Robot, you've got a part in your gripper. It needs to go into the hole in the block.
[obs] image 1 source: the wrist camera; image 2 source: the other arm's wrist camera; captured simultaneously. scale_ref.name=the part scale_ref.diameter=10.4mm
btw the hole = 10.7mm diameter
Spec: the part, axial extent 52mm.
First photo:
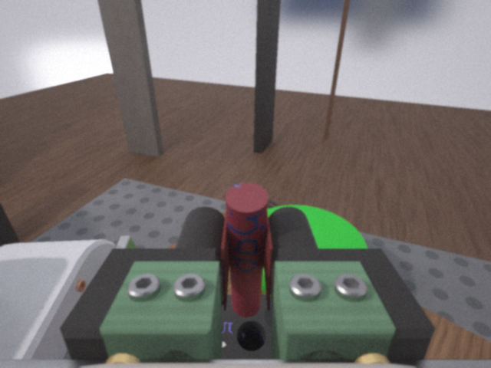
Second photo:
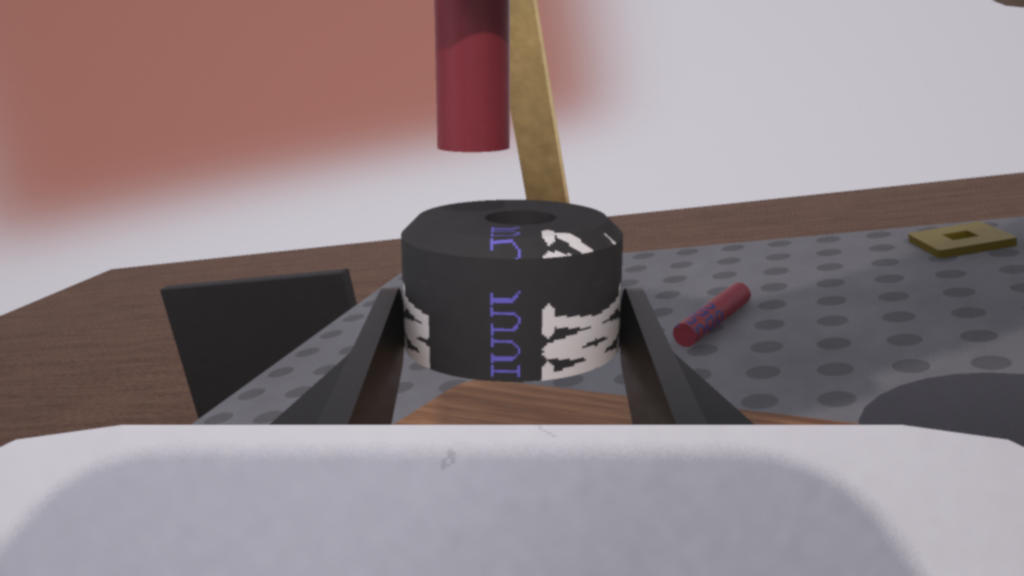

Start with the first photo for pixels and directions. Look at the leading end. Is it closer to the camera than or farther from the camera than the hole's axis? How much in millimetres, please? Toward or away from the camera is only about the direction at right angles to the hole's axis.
farther, 7 mm
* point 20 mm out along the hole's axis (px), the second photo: (520, 79)
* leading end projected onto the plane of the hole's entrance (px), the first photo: (246, 316)
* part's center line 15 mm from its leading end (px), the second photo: (472, 39)
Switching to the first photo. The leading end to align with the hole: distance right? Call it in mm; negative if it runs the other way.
2
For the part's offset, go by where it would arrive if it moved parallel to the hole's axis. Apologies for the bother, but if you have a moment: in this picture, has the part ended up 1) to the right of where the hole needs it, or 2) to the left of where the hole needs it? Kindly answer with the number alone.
2
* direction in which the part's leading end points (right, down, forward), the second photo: [0.00, 0.96, 0.27]
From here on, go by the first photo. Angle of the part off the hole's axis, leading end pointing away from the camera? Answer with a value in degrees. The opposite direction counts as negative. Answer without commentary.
0.0
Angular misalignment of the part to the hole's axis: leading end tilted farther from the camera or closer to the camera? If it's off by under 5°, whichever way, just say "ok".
ok
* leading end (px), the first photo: (246, 302)
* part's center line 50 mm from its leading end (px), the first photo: (246, 203)
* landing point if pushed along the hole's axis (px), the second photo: (474, 220)
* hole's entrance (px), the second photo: (520, 217)
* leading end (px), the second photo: (473, 147)
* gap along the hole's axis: 11 mm
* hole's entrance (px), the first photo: (251, 335)
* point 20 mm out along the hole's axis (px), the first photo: (252, 309)
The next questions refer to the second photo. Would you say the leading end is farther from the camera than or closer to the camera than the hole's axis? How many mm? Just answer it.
closer, 2 mm
